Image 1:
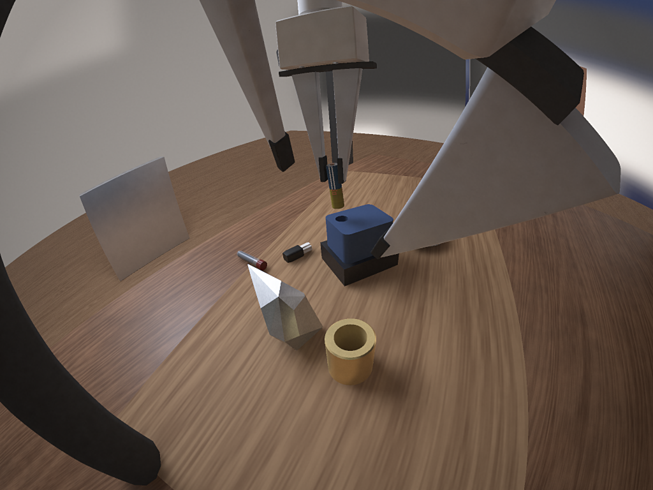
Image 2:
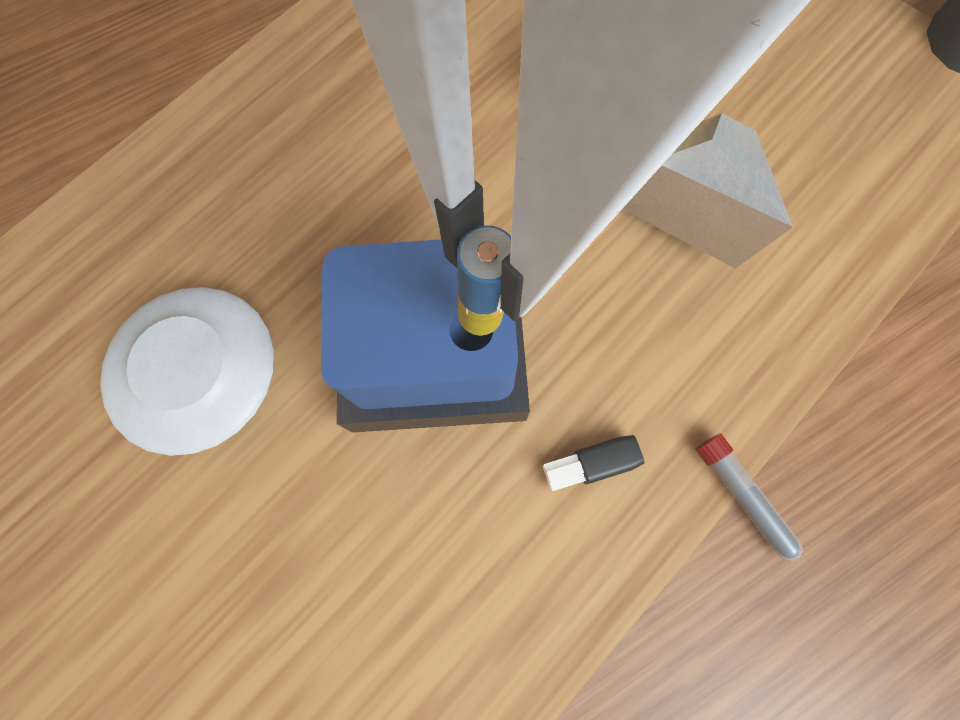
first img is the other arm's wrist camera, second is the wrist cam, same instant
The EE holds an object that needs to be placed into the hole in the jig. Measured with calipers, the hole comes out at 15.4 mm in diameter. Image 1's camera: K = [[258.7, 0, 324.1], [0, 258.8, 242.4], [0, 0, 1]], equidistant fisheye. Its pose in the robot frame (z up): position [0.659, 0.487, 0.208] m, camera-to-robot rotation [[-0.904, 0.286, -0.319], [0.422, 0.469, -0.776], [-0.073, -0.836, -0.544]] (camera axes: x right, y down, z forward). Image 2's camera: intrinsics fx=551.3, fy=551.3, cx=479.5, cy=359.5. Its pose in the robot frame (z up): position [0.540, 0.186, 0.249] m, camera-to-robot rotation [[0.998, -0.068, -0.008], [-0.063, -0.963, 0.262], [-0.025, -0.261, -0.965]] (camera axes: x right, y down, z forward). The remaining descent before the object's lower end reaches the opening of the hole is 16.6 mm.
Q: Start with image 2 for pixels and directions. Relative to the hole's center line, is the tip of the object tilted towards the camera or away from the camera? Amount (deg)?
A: 3.7° away
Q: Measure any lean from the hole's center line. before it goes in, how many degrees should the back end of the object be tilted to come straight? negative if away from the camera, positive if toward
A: -3.7°
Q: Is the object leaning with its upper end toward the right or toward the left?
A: Its upper end is leaning toward the right.
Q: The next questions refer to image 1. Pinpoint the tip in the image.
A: (338, 206)
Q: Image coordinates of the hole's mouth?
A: (341, 218)
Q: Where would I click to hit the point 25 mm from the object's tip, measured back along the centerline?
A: (335, 186)
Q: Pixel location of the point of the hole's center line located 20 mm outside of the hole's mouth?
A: (341, 203)
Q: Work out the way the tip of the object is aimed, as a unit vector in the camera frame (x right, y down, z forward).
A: [0.15, 0.85, 0.51]
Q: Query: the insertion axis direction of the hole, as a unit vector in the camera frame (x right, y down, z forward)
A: [0.07, 0.84, 0.54]
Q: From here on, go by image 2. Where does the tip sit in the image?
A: (480, 314)
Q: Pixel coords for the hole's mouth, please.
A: (471, 330)
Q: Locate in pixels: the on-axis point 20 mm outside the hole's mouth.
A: (468, 310)
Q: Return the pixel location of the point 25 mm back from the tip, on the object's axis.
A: (483, 288)
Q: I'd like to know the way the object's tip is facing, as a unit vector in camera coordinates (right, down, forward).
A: [-0.03, 0.20, 0.98]
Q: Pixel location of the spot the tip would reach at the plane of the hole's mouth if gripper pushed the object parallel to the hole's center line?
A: (481, 330)
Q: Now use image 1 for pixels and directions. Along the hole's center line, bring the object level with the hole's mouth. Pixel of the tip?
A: (339, 219)
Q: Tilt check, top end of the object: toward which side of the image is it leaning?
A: Left
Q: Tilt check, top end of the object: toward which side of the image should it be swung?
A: Right
